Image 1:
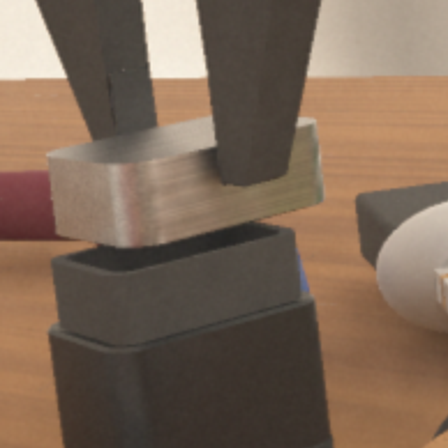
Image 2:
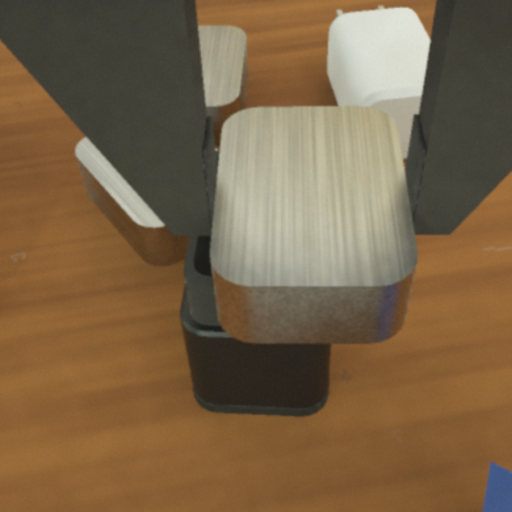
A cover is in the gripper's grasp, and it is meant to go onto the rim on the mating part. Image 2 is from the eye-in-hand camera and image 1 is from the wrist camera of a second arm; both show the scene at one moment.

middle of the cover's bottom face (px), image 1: (191, 216)
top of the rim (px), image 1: (172, 244)
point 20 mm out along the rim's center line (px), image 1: (156, 120)
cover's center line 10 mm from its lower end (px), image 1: (184, 157)
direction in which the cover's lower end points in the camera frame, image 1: [0.12, 0.99, 0.12]
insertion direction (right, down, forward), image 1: [0.12, 0.99, 0.12]
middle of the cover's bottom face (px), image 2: (309, 246)
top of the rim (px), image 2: (259, 212)
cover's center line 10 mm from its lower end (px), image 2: (310, 201)
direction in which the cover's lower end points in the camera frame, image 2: [0.04, 0.65, 0.76]
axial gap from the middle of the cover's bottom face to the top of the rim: 1.7 mm
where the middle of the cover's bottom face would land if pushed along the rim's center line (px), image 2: (309, 253)
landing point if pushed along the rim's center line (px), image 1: (192, 226)
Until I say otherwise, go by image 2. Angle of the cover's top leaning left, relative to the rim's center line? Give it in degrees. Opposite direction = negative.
0.0
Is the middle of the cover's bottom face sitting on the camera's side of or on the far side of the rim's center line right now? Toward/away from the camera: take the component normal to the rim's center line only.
camera's side
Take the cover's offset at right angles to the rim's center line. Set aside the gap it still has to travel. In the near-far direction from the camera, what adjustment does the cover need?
Move it farther from the camera.
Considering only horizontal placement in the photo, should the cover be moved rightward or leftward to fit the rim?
It should be moved leftward.
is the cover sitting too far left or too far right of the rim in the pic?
too far right
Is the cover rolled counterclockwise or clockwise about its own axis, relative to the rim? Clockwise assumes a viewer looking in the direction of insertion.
counterclockwise
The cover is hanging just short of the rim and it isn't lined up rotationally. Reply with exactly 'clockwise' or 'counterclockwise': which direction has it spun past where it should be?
counterclockwise
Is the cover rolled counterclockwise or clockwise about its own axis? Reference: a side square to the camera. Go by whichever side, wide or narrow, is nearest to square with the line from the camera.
counterclockwise
